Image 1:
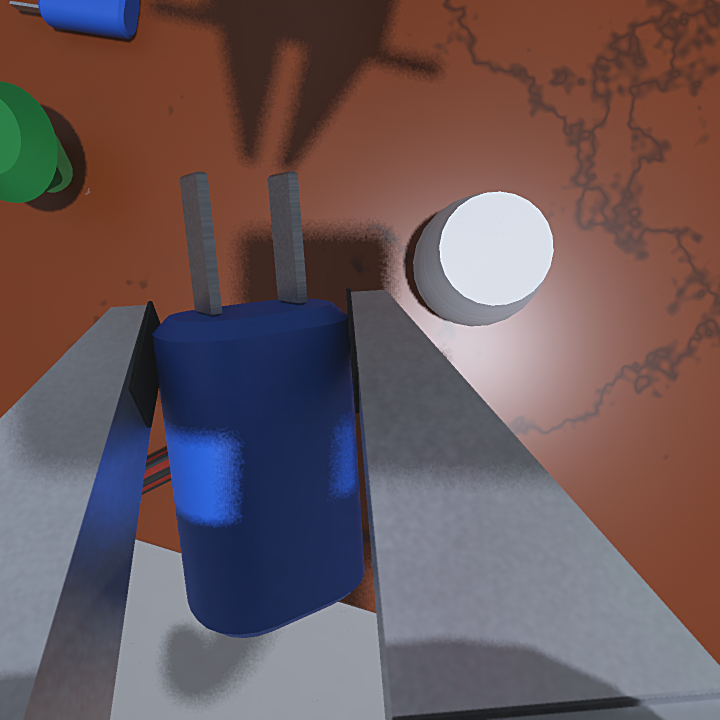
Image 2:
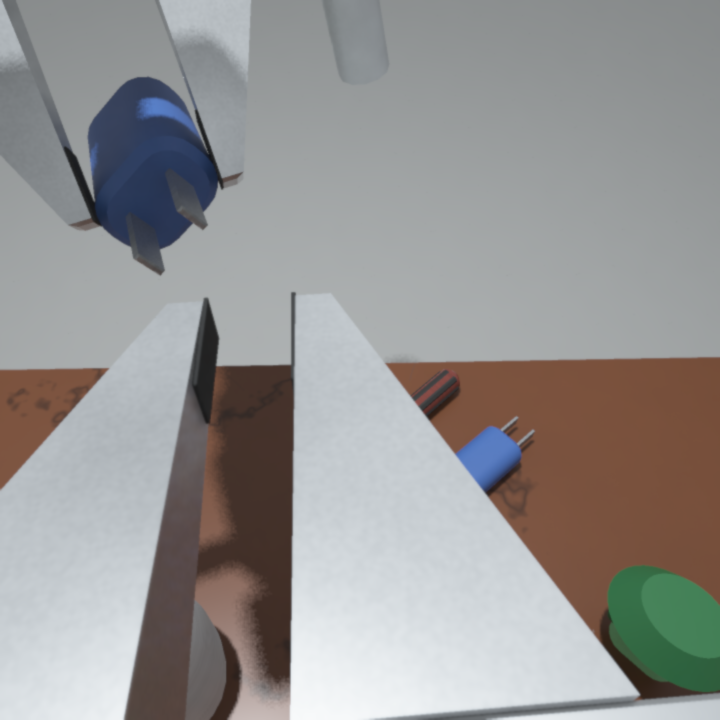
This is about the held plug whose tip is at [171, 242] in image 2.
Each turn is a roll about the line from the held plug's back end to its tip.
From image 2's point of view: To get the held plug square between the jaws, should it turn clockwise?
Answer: yes

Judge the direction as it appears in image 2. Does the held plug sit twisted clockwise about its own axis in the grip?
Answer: no
